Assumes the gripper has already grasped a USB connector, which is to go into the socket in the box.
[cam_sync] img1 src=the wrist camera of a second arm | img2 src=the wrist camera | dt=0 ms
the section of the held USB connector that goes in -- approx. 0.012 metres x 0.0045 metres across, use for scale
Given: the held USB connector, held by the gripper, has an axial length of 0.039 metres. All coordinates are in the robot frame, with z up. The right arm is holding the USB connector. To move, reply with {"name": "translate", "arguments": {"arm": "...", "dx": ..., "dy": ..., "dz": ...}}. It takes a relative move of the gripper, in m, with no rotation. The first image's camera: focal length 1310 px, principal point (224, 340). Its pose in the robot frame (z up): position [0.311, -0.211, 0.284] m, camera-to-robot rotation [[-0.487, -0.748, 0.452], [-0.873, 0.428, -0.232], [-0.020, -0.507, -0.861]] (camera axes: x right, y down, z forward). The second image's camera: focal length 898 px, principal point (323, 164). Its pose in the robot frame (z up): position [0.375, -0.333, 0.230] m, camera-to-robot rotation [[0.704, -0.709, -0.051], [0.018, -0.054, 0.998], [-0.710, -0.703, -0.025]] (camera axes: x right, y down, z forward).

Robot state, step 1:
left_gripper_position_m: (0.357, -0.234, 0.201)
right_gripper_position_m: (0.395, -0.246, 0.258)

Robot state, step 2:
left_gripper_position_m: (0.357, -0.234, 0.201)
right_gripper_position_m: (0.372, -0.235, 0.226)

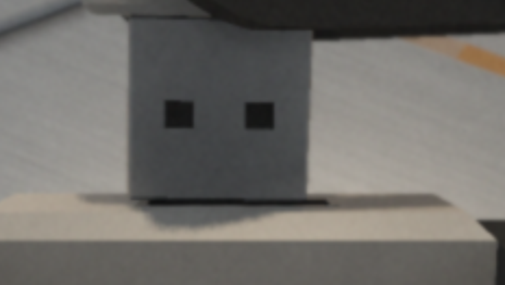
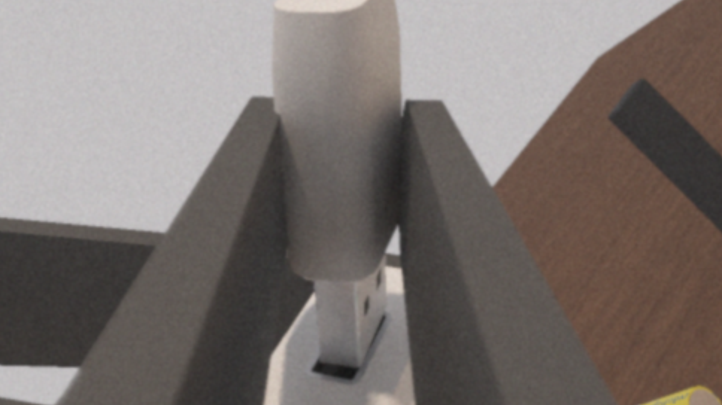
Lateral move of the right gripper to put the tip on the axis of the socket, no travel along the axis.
{"name": "translate", "arguments": {"arm": "right", "dx": -0.001, "dy": -0.001, "dz": 0.000}}
